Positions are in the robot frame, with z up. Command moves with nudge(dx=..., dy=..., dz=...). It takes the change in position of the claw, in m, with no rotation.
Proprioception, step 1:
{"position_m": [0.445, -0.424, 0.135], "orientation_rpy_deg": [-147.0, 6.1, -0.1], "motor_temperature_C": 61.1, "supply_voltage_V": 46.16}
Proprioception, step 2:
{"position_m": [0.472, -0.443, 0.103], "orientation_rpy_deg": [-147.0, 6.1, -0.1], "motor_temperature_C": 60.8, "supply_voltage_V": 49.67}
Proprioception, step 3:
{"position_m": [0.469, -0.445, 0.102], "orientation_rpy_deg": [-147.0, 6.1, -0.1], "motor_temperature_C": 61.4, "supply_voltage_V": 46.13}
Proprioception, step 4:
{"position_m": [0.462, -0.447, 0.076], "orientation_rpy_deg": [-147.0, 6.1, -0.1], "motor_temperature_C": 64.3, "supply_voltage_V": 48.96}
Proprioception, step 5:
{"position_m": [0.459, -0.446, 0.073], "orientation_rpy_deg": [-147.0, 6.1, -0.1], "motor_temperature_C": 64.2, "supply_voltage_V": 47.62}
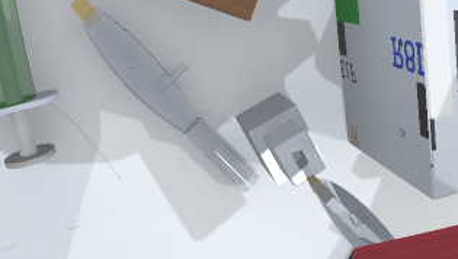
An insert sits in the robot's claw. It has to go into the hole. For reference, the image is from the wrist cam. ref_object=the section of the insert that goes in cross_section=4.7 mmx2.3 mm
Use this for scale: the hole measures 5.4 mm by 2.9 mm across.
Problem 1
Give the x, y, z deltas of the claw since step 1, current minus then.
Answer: [0.014, -0.022, -0.062]
